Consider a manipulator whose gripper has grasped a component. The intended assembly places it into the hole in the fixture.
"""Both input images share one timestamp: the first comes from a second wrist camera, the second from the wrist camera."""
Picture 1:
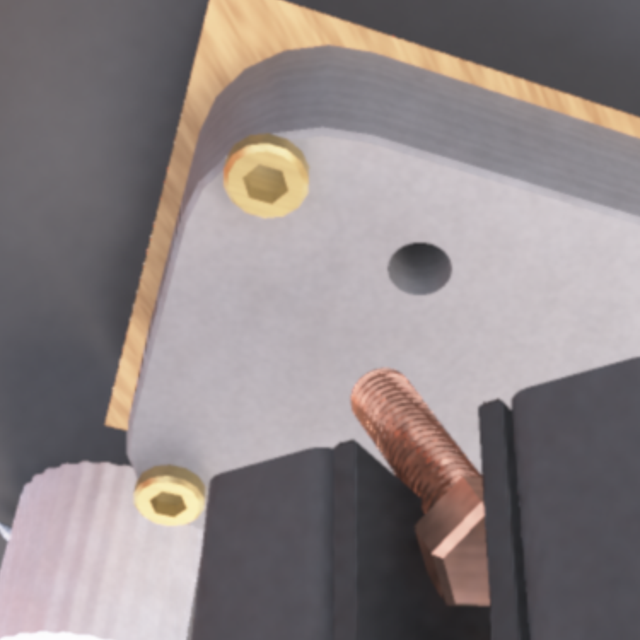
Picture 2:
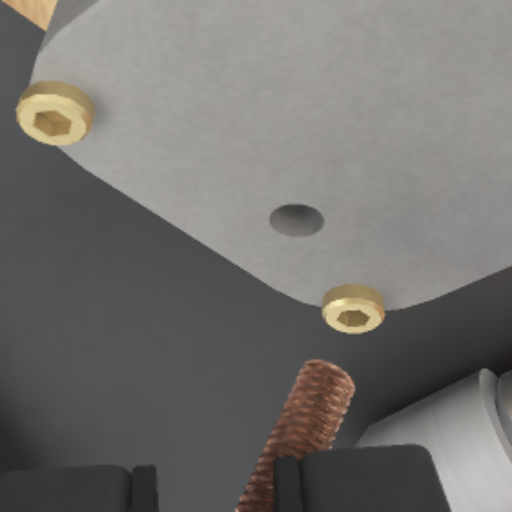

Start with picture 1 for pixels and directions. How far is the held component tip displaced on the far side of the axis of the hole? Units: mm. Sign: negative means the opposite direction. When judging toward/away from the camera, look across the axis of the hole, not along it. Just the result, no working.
1.0

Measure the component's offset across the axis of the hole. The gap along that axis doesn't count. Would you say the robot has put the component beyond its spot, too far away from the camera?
Yes

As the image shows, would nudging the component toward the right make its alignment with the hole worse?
No

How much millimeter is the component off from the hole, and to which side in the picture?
3.3 mm to the left

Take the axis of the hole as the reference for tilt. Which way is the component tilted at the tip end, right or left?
Left

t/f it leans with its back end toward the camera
true
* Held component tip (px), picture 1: (379, 395)
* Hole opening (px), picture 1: (419, 269)
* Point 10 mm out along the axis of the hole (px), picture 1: (421, 341)
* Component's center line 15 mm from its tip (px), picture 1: (452, 496)
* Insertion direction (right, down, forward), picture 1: [-0.05, -0.68, 0.74]
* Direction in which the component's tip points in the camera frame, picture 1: [-0.39, -0.49, 0.78]
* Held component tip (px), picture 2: (329, 375)
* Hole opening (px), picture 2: (296, 220)
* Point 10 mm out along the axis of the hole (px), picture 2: (292, 313)
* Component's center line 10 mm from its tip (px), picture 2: (280, 486)
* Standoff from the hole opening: 15.4 mm
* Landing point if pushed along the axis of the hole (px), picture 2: (330, 226)
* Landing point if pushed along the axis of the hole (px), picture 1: (380, 278)
